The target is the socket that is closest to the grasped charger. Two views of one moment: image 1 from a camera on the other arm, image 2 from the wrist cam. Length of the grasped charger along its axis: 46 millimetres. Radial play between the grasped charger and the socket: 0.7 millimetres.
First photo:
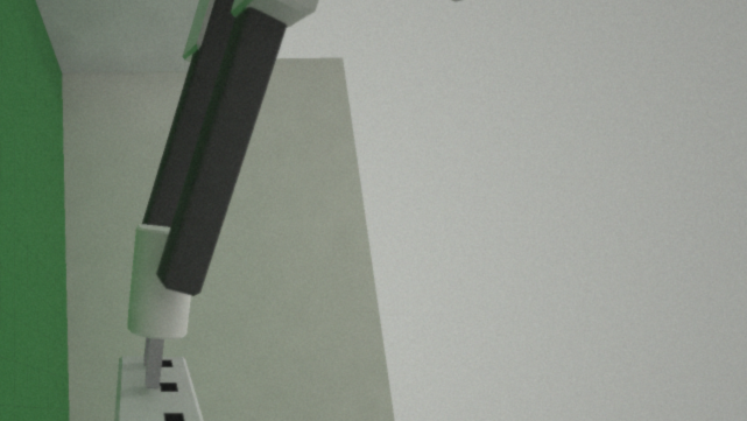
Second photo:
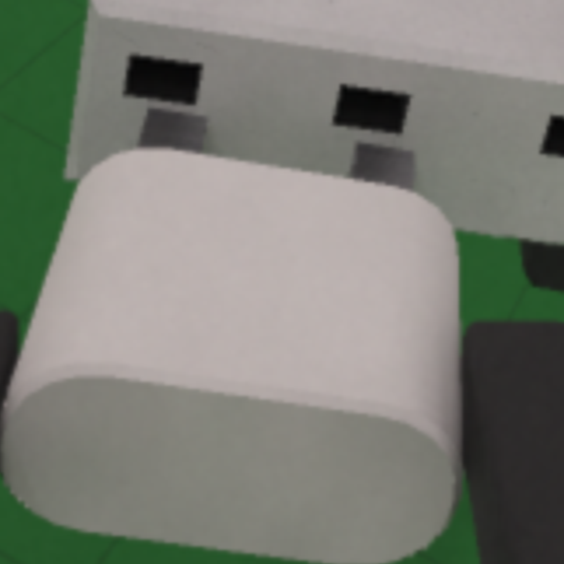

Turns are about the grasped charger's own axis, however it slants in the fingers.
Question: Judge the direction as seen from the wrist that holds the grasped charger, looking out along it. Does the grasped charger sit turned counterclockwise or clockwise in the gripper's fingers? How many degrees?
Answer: 6° clockwise
